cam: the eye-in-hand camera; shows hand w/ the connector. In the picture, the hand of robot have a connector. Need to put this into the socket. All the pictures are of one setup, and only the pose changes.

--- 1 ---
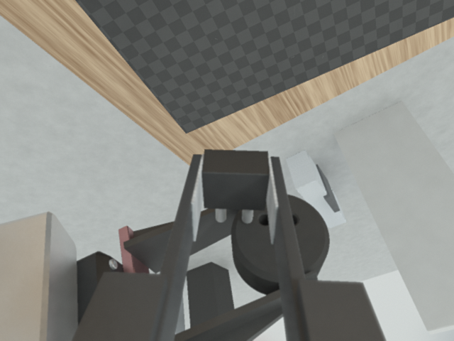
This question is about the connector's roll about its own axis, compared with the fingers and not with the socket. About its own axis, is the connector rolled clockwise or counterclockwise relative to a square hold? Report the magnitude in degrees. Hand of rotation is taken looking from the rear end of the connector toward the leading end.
0°

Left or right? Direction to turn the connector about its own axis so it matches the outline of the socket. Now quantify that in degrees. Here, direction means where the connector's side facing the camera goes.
0°

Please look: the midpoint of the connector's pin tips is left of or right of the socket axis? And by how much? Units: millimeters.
Left, 20 mm

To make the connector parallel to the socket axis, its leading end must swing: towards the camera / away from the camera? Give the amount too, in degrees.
Away, 7°

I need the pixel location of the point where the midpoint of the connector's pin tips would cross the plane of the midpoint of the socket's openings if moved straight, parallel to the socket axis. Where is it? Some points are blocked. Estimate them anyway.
(234, 220)

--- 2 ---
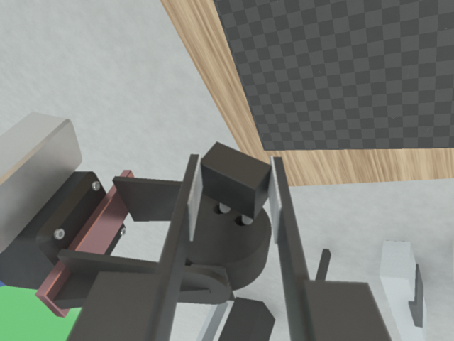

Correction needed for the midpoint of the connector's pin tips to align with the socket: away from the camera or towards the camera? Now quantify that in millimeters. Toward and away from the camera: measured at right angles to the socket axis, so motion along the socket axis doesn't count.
0 mm

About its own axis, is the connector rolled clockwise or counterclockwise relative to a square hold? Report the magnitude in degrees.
Clockwise, 30°

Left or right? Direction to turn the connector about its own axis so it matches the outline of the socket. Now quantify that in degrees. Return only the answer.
Left, 1°

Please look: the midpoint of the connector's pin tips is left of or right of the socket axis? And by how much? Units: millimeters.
Right, 3 mm

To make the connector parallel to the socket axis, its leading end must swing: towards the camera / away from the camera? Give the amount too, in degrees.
Towards, 6°

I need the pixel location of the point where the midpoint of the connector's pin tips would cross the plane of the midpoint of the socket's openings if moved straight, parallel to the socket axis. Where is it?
(236, 214)

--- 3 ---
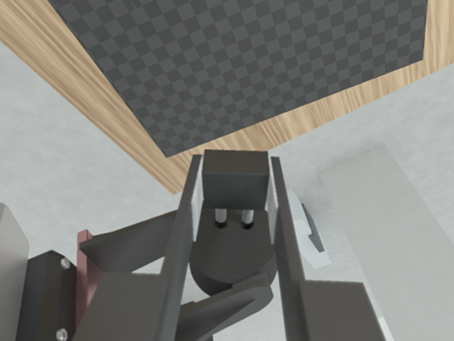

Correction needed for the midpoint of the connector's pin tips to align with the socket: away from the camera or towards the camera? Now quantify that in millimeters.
0 mm

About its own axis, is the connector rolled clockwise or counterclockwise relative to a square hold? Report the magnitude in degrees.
0°

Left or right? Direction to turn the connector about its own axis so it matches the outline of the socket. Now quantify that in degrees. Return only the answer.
0°

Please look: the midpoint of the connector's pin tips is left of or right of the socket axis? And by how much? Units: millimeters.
0 mm

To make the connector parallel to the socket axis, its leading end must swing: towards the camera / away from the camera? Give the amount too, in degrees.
0°

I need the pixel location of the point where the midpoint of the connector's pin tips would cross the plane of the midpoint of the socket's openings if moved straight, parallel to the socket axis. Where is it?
(233, 222)
